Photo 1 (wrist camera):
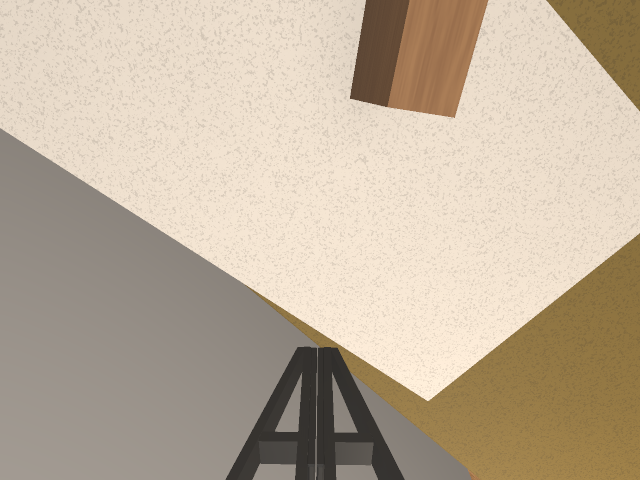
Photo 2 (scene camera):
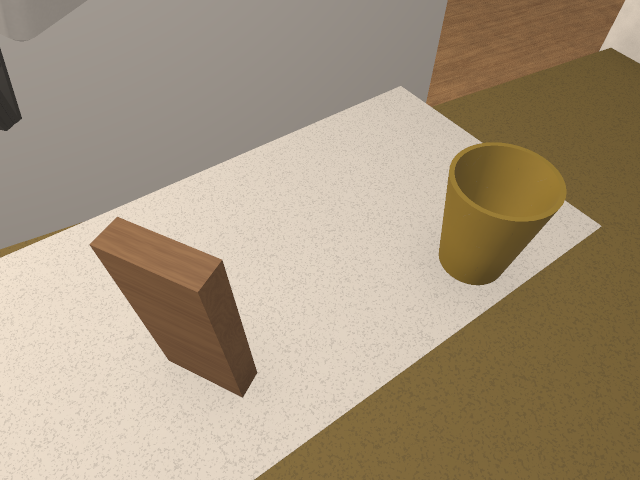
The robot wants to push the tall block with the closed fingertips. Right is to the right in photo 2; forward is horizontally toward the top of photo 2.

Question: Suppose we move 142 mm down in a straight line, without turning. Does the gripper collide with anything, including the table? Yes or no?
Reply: Yes
